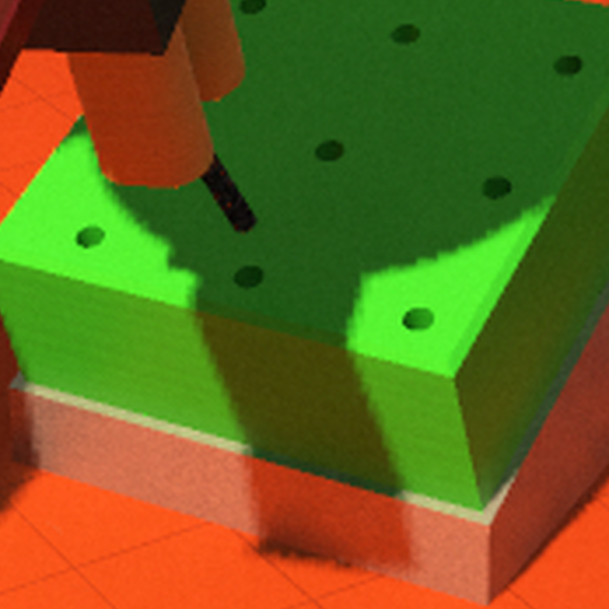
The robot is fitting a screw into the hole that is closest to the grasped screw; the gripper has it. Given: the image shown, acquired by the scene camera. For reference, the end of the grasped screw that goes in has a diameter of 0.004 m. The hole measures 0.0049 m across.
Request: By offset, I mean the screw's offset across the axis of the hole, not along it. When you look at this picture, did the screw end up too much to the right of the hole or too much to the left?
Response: right
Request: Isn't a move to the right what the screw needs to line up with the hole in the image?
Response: No
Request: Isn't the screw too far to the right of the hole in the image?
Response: Yes
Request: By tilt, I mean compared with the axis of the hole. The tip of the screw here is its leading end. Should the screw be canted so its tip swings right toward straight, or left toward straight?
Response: Left
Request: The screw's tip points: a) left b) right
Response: b
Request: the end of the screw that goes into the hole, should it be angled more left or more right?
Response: left
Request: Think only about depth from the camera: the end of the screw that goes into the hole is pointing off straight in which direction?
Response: Toward the camera
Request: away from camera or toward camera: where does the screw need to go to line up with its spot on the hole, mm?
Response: toward camera, 2.8 mm
